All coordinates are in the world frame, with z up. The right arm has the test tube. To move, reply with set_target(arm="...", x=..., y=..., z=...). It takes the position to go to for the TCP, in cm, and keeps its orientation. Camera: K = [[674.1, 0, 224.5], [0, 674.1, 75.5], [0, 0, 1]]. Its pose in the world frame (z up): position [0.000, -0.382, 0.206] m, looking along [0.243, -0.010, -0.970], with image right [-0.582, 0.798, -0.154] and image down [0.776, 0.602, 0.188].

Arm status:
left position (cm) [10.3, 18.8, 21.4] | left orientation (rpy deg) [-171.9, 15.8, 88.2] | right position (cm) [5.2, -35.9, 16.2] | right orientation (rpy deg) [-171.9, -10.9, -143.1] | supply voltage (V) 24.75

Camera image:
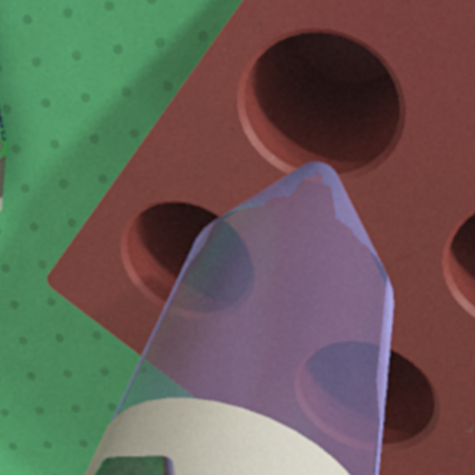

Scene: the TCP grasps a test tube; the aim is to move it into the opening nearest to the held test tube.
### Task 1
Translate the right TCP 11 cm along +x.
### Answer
set_target(arm="right", x=16.2, y=-35.9, z=16.2)
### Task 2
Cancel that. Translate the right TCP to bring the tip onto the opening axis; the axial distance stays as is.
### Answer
set_target(arm="right", x=4.8, y=-36.4, z=16.3)
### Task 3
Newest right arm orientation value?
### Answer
[-171.9, -10.9, -143.1]
